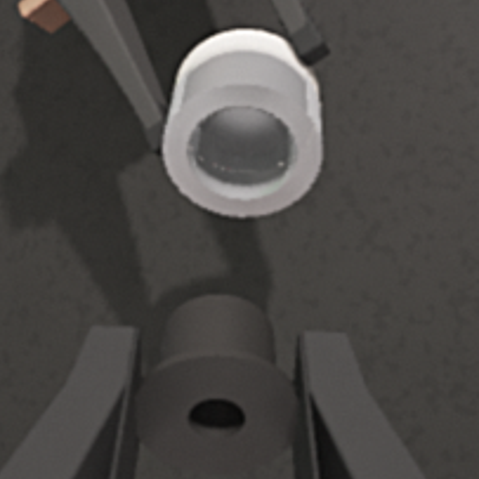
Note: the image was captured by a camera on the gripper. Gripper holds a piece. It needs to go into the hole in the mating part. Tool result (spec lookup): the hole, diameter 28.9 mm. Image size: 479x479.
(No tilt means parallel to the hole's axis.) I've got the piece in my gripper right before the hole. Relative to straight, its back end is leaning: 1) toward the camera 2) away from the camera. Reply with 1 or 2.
1
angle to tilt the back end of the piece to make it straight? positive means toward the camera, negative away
-7°
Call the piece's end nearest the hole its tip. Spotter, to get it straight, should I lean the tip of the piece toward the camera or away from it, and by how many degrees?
Toward the camera, 7°
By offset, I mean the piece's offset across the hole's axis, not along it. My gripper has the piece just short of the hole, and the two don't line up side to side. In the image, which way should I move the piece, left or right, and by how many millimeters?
Right, 2.0 mm
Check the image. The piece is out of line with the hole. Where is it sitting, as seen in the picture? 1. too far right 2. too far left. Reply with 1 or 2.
2
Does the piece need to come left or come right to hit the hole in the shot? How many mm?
Right, 2.0 mm
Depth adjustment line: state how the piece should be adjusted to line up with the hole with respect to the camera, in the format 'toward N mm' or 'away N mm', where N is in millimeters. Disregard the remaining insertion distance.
toward 3.4 mm
